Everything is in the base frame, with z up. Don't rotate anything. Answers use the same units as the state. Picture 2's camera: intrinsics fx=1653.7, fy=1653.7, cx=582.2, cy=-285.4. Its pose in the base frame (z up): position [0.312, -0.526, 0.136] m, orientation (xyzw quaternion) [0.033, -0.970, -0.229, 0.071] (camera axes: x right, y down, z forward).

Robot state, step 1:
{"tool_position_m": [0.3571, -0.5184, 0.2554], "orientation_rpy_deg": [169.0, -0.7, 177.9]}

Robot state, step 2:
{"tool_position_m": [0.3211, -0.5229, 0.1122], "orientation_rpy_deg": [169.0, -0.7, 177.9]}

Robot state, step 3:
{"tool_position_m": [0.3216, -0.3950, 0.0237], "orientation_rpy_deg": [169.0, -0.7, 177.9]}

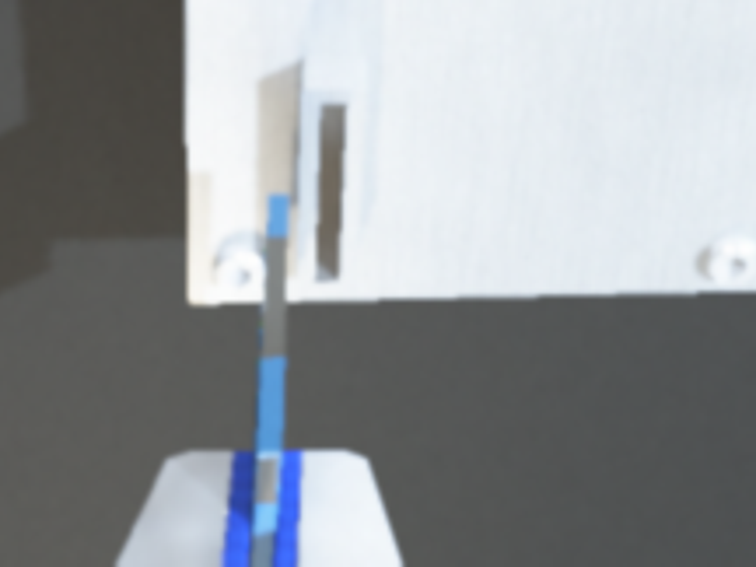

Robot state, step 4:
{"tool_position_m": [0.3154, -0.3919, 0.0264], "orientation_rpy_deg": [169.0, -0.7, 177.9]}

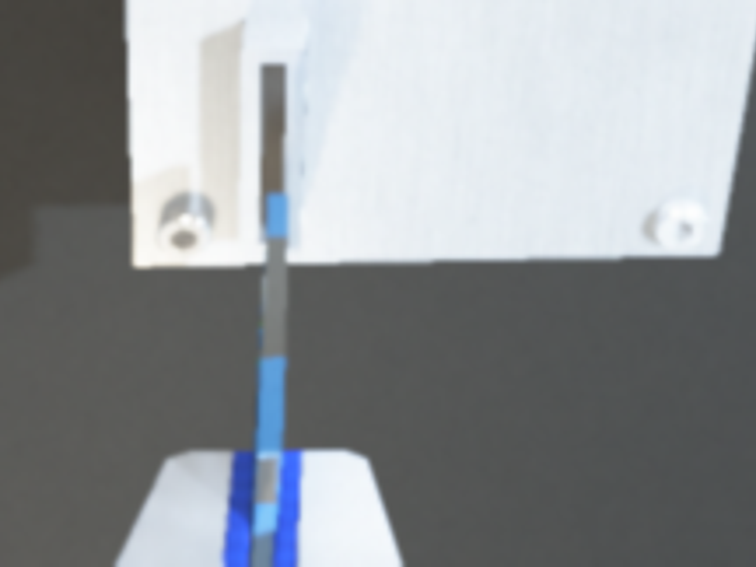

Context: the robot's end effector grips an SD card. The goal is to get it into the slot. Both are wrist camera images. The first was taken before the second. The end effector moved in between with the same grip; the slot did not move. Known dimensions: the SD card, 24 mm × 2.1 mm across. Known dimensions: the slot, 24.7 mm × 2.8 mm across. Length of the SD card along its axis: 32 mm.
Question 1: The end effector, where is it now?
[0.3154, -0.3919, 0.0264]
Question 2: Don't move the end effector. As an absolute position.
[0.3154, -0.3919, 0.0264]
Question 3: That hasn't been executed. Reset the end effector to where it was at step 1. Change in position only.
[0.0417, -0.1265, 0.2290]
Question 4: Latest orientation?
[169.0, -0.7, 177.9]
